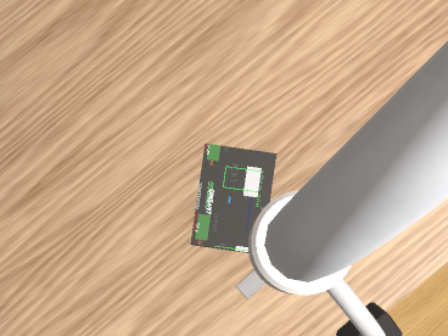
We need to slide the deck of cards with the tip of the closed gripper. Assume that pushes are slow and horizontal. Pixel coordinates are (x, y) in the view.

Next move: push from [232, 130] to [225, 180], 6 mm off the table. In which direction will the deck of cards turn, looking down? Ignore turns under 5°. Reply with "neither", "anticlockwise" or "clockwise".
anticlockwise
